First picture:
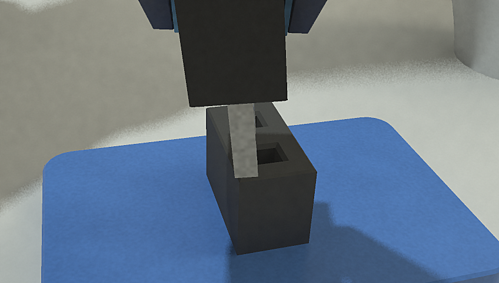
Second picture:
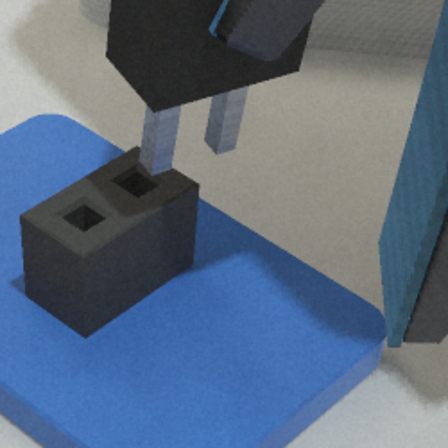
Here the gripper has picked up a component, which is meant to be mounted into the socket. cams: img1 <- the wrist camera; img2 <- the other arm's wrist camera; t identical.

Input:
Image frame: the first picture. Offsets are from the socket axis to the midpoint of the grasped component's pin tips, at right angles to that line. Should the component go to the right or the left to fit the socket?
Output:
It should go to the right.

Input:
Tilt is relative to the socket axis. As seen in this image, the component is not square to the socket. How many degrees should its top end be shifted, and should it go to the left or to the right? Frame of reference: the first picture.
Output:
6 degrees, to the right

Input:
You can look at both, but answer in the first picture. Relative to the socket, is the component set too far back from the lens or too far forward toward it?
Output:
Too far forward toward the lens, 12.3 mm.

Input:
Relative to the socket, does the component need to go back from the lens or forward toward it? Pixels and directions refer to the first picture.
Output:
Back from the lens, 12.3 mm.

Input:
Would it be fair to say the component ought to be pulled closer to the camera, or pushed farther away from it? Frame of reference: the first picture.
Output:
pushed

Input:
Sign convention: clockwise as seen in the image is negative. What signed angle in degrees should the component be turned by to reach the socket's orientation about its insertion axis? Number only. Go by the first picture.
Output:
15

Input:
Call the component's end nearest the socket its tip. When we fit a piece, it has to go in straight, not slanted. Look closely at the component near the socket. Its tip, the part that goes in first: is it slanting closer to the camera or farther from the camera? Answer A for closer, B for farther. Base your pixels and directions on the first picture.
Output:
B

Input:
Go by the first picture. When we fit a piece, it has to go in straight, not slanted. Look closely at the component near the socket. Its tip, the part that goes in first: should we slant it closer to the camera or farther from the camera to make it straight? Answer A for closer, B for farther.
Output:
A
